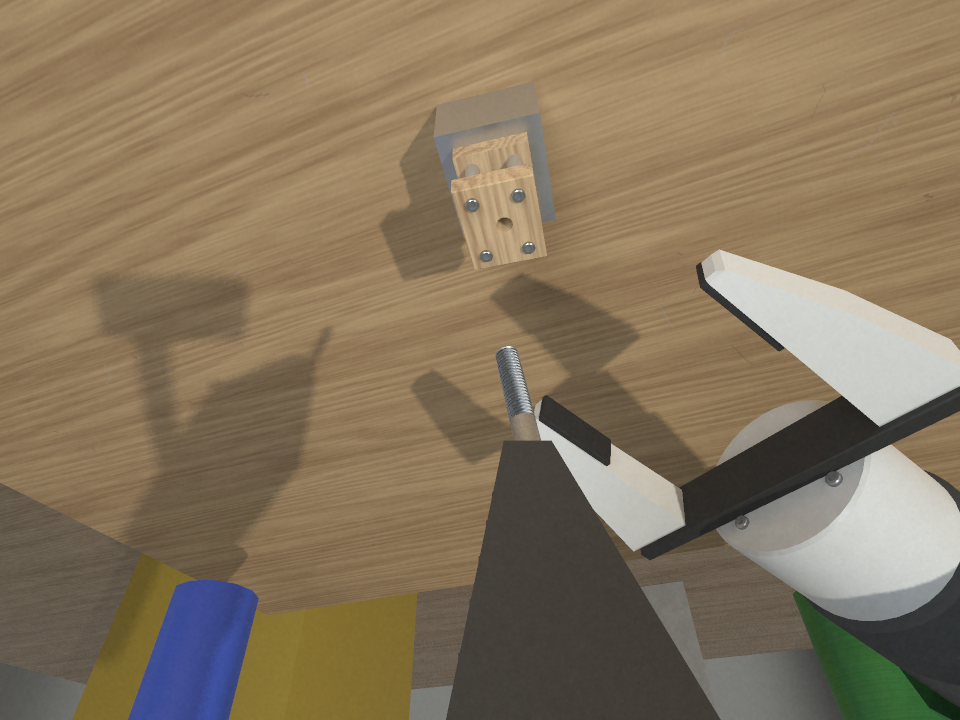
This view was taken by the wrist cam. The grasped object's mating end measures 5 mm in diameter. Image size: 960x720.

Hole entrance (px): (504, 224)
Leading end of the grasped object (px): (506, 353)
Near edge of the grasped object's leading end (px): (506, 345)
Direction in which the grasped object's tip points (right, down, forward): [-0.14, -0.73, 0.67]
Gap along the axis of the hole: 72.0 mm
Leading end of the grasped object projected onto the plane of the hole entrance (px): (496, 178)
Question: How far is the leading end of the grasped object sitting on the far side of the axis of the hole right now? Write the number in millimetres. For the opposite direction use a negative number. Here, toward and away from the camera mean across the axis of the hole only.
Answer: -16.4
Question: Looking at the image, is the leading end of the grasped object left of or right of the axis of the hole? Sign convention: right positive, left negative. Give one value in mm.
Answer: -1.7
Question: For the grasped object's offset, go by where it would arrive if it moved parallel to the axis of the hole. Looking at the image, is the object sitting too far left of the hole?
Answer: Yes
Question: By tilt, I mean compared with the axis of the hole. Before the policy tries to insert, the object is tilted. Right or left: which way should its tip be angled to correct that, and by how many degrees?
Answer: Right, 7 degrees
